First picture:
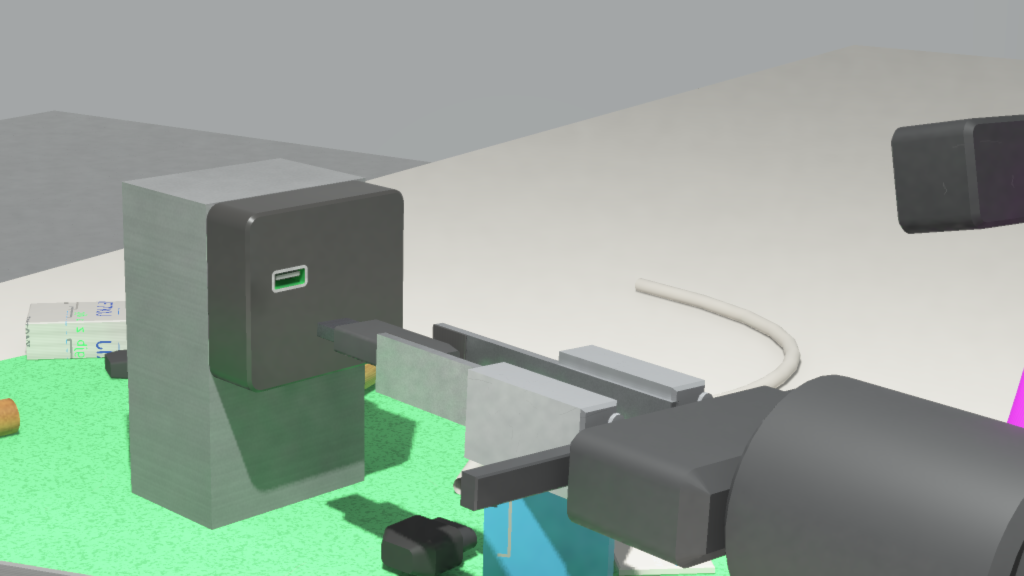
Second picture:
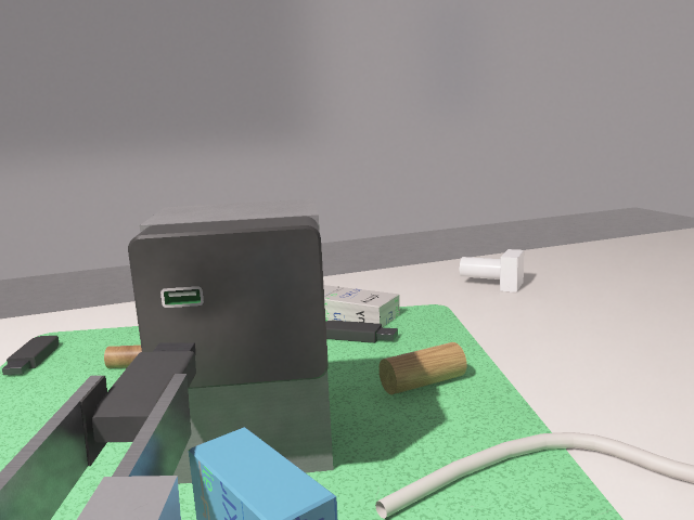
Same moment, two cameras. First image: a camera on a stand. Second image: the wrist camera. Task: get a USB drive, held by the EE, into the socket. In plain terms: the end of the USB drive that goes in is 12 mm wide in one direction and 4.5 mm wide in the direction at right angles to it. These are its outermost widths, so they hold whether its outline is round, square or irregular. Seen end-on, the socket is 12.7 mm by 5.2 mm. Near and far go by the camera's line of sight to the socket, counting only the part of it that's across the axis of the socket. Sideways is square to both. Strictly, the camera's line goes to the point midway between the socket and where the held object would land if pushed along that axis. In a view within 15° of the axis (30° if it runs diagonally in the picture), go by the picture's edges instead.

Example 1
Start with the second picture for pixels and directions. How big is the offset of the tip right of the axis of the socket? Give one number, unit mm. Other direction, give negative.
7.0
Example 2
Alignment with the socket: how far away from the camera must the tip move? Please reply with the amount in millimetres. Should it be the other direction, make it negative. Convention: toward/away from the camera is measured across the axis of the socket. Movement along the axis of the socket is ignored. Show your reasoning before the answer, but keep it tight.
The second picture: tip at (177, 348), socket at (182, 297)
The first picture: tip at (332, 326), socket at (289, 278)
Let g be the gap along the axis, d the offset away from the second picture's camera, and s the offset to the right in the second picture
s ≈ 7.0 mm
In the second picture it looks 15.5 mm out along the axis: 0.34 g + 0.94 d - 0.04 s = 15.5
In the first picture it looks 17.1 mm out along the axis: 0.66 g - 0.14 d + 0.74 s = 17.1
Solving: g = 20.1 mm, d = 9.5 mm
Answer: -9.5
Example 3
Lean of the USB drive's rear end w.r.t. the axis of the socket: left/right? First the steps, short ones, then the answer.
Tip at (177, 348)
50 mm back along its center line: (127, 423)
If it were straight, that would be at (140, 423)
The difference has a component of 11.3 px left
At about 4.06 px/mm, that's 11.3 / 4.06 = 2.8 mm
Its rear end leans asin(2.8 / 50) = 3° that way, so its tip points right
Answer: Left
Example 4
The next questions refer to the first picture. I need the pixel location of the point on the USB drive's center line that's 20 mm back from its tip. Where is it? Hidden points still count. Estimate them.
(371, 340)
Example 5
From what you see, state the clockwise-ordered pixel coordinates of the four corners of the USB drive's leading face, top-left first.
(316, 322), (347, 317), (346, 331), (316, 336)
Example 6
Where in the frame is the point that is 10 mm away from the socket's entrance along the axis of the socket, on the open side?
(309, 284)
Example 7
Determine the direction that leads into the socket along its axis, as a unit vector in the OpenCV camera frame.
[-0.72, -0.19, 0.67]
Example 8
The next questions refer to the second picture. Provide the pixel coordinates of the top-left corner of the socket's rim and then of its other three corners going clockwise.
(163, 291), (199, 288), (201, 302), (165, 305)
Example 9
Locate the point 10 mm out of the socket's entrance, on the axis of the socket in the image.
(177, 305)
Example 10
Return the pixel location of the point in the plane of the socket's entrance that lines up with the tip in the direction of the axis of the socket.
(187, 328)
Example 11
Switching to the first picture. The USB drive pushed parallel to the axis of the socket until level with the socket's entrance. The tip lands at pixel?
(291, 313)
